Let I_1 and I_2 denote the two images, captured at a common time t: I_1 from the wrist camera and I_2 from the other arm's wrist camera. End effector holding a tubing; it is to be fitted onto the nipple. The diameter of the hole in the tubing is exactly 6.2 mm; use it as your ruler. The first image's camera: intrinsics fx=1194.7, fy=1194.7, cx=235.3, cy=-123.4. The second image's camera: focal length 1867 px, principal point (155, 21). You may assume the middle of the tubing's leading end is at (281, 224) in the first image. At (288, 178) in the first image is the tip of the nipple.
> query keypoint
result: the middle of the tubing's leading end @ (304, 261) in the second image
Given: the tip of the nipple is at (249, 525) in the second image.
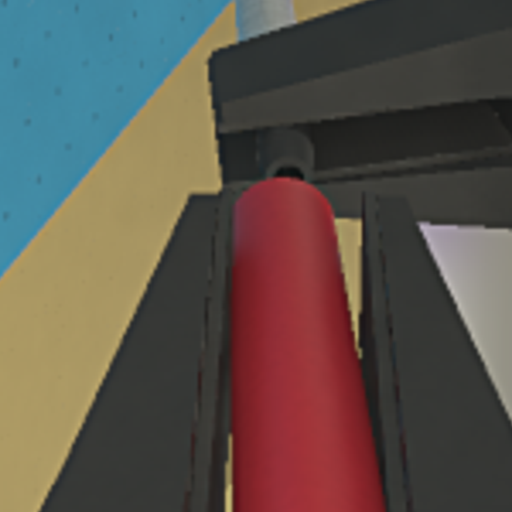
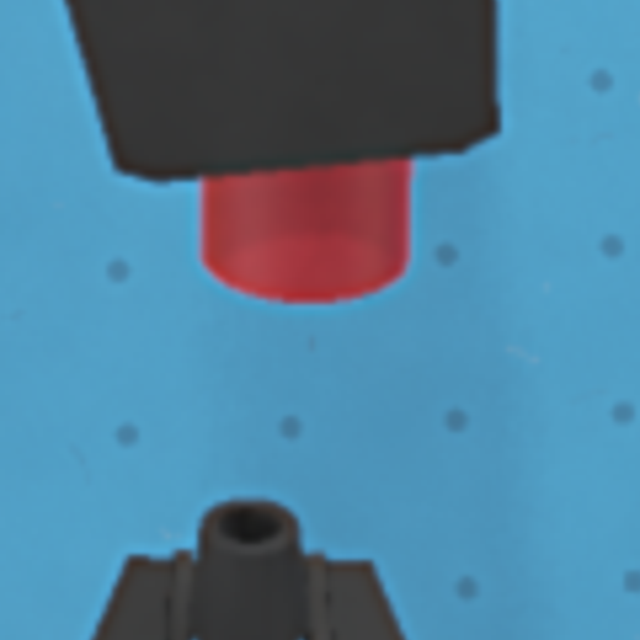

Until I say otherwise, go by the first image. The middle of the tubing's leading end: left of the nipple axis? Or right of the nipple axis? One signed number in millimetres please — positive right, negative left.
-1.2
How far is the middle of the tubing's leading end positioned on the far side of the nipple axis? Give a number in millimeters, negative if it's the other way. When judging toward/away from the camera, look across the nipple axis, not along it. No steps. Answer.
-2.4
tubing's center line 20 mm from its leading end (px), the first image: (295, 371)
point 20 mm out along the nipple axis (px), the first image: (305, 296)
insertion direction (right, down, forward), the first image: [-0.03, -0.23, 0.97]
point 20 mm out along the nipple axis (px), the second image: (251, 109)
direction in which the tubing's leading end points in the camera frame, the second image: [0.01, 0.96, 0.29]
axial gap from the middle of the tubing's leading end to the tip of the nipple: 12.5 mm
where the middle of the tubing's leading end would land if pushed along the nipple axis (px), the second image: (300, 510)
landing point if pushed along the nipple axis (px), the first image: (273, 157)
